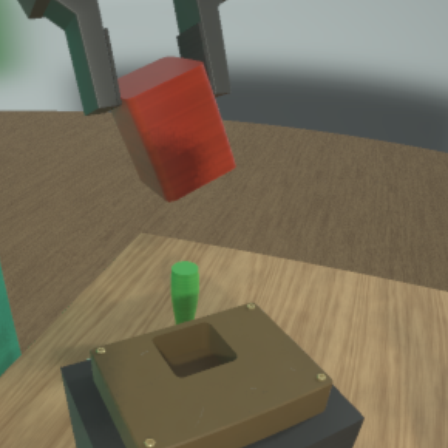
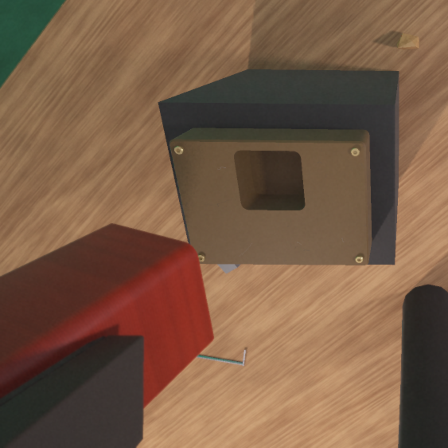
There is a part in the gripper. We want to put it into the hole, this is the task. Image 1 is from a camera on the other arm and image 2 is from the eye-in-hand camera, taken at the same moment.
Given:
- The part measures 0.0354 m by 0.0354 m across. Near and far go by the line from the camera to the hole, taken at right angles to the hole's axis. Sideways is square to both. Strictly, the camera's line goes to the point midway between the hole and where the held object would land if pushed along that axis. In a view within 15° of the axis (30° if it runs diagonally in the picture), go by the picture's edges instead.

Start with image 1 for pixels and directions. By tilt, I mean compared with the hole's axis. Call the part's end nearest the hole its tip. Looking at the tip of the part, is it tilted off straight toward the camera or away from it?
Away

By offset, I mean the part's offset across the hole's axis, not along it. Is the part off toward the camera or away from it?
away

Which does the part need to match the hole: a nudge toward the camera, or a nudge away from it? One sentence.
It needs a nudge toward the camera.

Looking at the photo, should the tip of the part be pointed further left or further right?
It should be pointed further left.

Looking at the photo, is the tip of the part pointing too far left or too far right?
It's pointing too far right.

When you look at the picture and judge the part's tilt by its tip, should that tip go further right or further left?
The tip should go further left.

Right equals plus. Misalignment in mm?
-5 mm

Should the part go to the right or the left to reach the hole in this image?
The right
